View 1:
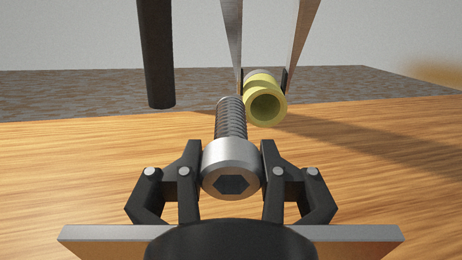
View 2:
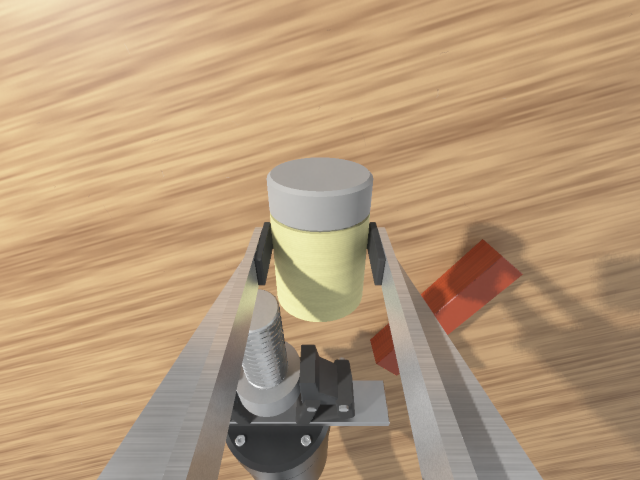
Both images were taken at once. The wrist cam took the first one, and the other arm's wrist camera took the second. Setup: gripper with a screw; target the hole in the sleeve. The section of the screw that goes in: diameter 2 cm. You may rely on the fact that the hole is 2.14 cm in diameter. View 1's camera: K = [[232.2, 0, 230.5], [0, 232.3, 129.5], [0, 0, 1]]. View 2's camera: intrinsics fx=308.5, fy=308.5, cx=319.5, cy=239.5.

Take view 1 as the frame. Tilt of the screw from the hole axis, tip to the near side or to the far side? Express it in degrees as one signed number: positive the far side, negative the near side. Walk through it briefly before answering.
Tip at (230, 107)
50 mm back along its center line: (231, 165)
If it were straight, that would be at (230, 152)
The difference has a component of 13.4 px to the far side
At about 1.6 px/mm, that's 13.4 / 1.6 = 8.4 mm
Its rear end leans asin(8.4 / 50) = 10° that way, so its tip points to the near side
=> -10
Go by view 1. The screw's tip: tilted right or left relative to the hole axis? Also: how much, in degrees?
right, 1 degree
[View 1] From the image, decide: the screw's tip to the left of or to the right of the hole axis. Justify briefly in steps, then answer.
Tip at (230, 107), hole at (265, 109)
Gap along the axis ≈ 5.4 mm
Pushed straight in, it lands at (230, 104)
Its miss has a component of 34.0 px left
Scale that way ≈ 1.45 px/mm
Offset = 34.0 / 1.45 = 23.4 mm
=> left
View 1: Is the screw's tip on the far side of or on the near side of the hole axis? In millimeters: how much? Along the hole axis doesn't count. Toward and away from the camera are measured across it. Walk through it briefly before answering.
View 1: tip at (230, 107), hole at (265, 109)
View 2: tip at (252, 308), hole at (319, 290)
Let g be the gap along the axis, d the offset away from view 1's camera, and s the offset to the right in view 1
s ≈ -23.5 mm
In view 1 it looks -7.5 mm out along the axis: 0.46 g + 0.88 d + 0.14 s = -7.5
In view 2 it looks 6.5 mm out along the axis: 0.76 g - 0.65 d + 0.11 s = 6.5
Solving: g = 5.4 mm, d = -7.6 mm
=> near side, 7.6 mm
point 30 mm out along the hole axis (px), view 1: (272, 131)
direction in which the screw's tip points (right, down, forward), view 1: [0.00, -0.66, 0.75]
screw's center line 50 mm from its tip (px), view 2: (268, 373)
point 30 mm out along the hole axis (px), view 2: (319, 346)
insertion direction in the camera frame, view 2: [0.00, -0.85, -0.52]
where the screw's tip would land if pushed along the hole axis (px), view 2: (250, 297)
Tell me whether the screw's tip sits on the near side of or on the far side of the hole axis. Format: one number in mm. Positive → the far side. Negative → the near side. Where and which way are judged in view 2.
-0.1
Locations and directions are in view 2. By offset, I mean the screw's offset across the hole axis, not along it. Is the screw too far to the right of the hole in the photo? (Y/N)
N
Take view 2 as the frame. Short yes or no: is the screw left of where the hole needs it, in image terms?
Yes
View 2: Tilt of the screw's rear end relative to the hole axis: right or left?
right
